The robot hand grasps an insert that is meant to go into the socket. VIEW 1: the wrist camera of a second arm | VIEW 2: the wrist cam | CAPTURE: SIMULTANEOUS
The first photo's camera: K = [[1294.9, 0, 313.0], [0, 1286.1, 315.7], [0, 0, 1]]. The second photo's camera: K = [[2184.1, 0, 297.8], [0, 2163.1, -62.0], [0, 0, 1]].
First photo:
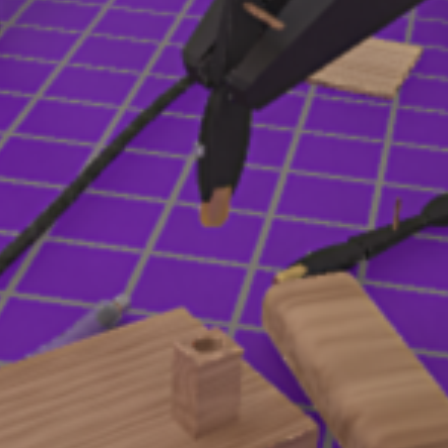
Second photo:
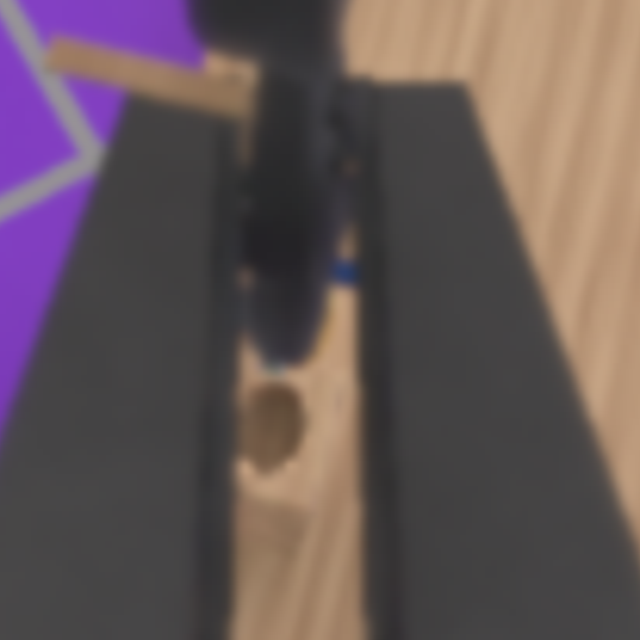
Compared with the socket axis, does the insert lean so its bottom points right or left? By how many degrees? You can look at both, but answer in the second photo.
right, 4 degrees

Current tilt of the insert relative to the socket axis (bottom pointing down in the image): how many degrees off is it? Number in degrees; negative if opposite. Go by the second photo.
-3

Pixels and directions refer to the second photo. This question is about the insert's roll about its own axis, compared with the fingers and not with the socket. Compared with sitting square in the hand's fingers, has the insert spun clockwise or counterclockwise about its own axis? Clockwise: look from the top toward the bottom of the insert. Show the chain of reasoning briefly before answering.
Across its bottom, its midline runs from (270, 320) to (325, 334)
Square in the fingers, that would run from (269, 327) to (326, 327)
So it's rolled about 15° clockwise
Answer: clockwise
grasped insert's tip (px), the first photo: (212, 222)
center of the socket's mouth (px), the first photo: (208, 344)
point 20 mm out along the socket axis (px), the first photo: (212, 255)
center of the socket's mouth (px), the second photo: (270, 426)
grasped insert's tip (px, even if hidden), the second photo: (297, 327)
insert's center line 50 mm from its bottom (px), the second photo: (297, 47)
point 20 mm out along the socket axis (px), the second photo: (288, 356)
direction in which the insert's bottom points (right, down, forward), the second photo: [0.00, 0.38, 0.93]
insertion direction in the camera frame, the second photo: [-0.06, 0.42, 0.91]
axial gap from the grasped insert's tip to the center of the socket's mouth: 26.9 mm
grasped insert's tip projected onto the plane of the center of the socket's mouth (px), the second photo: (272, 425)
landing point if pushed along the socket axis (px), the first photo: (207, 343)
